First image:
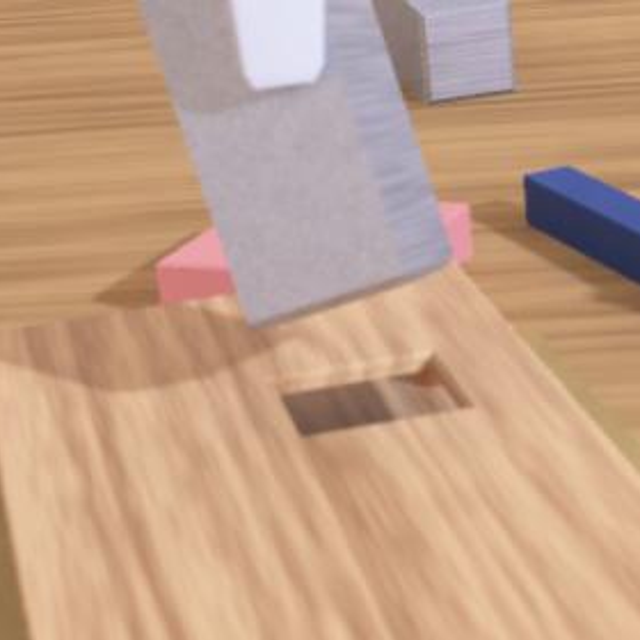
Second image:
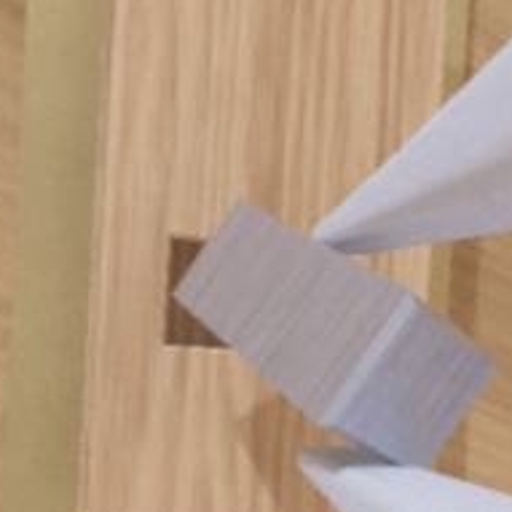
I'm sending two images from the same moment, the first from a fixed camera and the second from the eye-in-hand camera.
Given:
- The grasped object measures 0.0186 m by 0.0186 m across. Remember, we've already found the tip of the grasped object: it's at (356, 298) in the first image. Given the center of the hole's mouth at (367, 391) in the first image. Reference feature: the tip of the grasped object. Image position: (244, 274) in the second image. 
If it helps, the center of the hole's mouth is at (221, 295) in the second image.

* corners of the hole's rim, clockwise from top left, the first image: (271, 378), (429, 351), (469, 406), (301, 435)
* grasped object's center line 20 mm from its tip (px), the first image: (297, 120)
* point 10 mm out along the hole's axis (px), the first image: (358, 307)
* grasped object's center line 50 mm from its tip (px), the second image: (410, 389)
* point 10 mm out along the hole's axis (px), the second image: (236, 293)
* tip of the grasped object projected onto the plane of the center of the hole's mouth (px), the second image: (225, 277)
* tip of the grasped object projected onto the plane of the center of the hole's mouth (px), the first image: (368, 402)
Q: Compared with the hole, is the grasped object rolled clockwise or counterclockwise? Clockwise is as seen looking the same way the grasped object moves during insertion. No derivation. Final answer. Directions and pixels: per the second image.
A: clockwise
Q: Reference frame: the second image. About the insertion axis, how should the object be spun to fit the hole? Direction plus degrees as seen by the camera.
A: CCW 27°
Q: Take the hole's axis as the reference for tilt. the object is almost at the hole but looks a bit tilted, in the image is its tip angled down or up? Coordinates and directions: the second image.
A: its tip is angled up.
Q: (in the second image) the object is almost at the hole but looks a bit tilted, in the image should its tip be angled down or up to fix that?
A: its tip should be angled down.
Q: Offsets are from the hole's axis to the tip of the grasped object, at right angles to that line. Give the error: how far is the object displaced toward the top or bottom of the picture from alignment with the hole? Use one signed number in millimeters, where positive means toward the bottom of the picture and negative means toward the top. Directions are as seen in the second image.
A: -3 mm
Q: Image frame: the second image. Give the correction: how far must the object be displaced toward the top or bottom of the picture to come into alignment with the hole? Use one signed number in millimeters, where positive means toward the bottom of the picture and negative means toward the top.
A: +3 mm
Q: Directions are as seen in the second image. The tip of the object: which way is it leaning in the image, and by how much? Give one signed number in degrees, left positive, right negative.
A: 8°
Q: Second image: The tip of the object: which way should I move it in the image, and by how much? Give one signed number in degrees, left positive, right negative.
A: -8°
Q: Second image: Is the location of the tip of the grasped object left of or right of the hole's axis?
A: right
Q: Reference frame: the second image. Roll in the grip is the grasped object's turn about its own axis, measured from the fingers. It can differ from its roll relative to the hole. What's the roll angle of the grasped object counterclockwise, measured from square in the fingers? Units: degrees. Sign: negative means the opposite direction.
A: -25
